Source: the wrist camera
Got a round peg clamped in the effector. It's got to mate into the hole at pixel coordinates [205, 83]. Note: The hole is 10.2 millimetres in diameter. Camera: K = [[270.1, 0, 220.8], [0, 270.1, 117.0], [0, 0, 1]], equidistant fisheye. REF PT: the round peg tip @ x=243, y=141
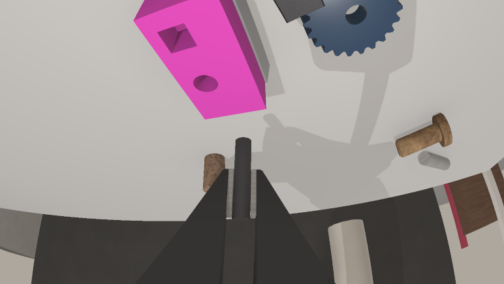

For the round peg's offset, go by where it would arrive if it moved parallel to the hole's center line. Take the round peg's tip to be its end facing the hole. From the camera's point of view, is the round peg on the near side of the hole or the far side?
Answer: The far side.
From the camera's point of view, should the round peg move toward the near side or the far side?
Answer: Toward the near side.
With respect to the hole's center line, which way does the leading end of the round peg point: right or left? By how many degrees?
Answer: 0 degrees
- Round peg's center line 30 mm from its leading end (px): x=241, y=200
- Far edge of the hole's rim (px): x=205, y=91
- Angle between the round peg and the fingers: 8 degrees
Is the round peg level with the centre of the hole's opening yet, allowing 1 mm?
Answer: No
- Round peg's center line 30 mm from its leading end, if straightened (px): x=241, y=200
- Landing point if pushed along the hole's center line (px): x=243, y=129
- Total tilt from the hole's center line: 0 degrees
